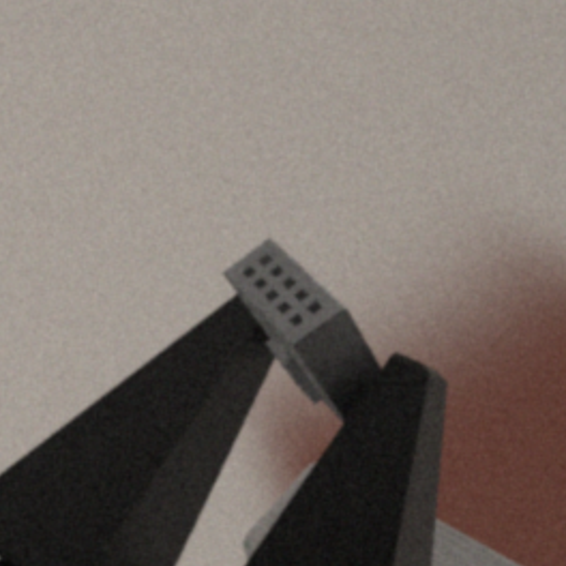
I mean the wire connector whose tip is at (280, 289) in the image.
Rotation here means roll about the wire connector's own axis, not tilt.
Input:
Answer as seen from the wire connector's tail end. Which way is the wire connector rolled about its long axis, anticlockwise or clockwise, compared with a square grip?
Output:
anticlockwise
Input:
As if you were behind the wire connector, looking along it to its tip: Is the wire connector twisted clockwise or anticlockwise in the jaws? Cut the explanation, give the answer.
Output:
anticlockwise
